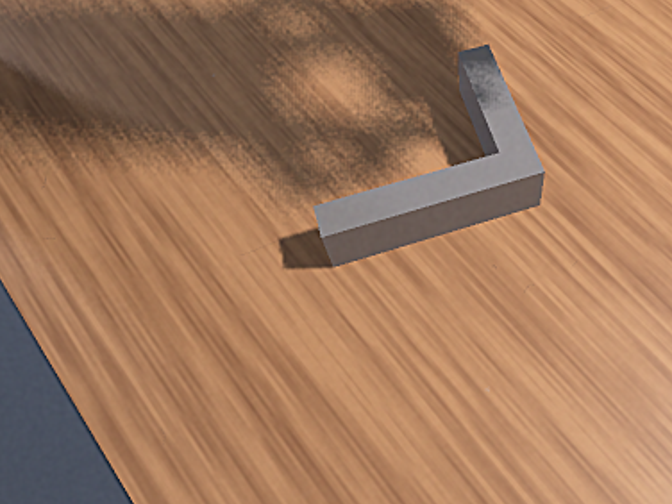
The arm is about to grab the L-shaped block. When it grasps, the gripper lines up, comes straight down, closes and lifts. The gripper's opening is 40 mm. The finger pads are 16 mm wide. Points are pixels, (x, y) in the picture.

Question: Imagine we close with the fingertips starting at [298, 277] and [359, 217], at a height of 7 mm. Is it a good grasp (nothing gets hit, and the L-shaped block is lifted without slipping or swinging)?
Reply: No.
